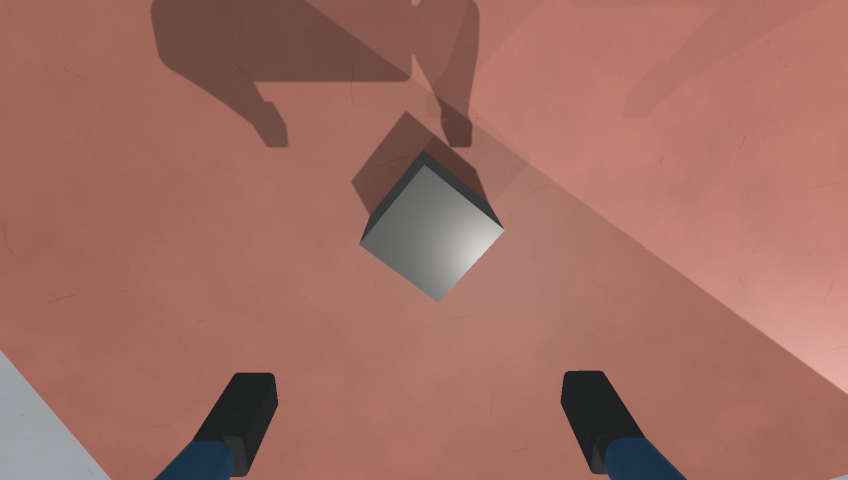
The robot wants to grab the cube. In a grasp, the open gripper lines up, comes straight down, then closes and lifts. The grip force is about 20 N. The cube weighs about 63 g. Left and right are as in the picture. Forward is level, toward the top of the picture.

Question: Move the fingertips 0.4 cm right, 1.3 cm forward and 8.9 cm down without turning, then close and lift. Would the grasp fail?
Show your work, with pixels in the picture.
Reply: Open fingertips: (347, 228) and (510, 228)
Their height above the table: 2.7 cm
Way in: clear.
The fingers overlap it by 1.4 cm from their tips.
Width at the pads: 5.7 cm
Once gripped, the pads press on it about 5° from head-on.
Weight: about 63 g
Center of mass: (430, 222), 0.2 cm horizontally from the middle of where it's gripped
The pads can hold that.
Answer: No

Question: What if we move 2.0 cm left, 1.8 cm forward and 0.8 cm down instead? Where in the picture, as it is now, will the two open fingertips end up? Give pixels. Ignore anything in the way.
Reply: (196, 307) and (478, 306)

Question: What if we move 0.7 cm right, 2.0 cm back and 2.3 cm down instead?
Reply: (329, 394) and (553, 393)

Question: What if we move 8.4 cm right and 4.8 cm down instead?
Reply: (560, 298) and (758, 297)
